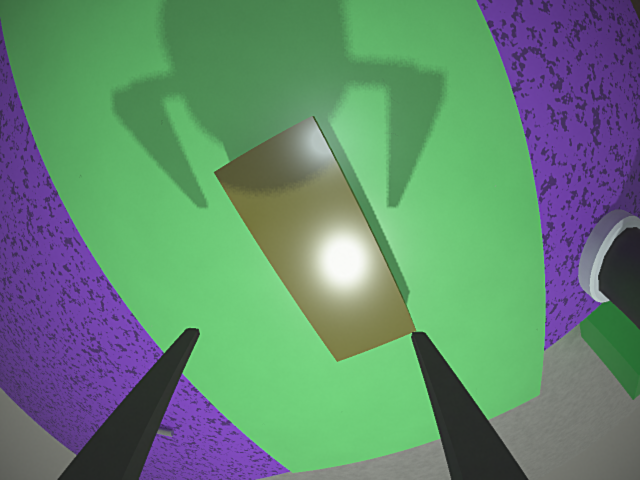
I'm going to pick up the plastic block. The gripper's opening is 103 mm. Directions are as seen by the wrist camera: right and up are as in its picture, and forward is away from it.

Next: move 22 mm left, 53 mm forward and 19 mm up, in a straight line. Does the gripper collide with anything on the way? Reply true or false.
true
